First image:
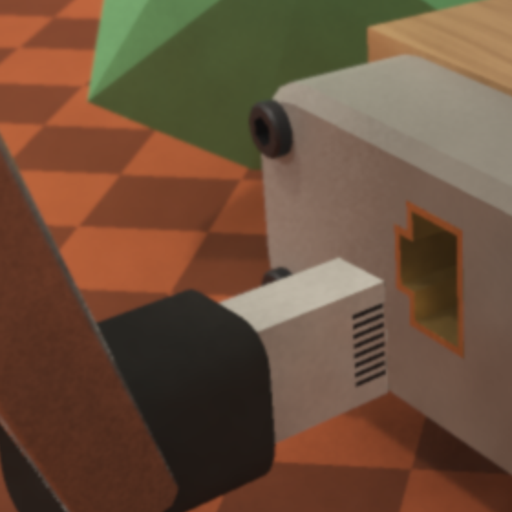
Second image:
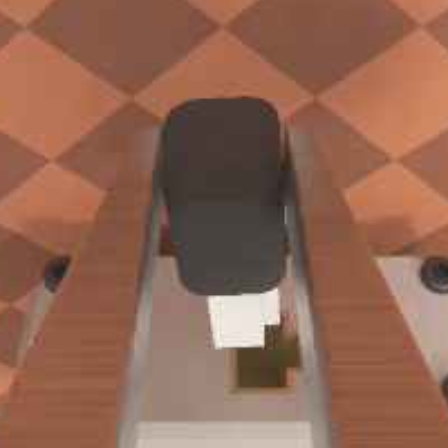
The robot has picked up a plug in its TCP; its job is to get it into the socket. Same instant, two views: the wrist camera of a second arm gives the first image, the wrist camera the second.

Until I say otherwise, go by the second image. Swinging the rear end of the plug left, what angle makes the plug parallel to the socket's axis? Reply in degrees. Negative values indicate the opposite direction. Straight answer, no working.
-4.1

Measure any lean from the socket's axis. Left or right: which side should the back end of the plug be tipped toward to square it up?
Right

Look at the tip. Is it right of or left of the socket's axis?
Left

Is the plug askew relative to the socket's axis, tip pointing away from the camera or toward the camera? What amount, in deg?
Away, 0.5°

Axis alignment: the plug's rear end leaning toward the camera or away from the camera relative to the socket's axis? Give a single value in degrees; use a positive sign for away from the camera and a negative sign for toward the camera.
-0.5
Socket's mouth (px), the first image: [435, 279]
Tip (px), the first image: [365, 324]
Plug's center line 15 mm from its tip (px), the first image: [230, 380]
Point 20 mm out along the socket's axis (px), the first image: [259, 342]
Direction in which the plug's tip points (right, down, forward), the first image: [0.72, -0.30, 0.63]
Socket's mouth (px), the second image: [260, 350]
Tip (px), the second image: [239, 310]
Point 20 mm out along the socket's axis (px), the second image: [265, 271]
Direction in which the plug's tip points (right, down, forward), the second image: [0.07, 0.69, 0.72]
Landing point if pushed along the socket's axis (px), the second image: [238, 350]
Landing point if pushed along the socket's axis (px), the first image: [455, 291]
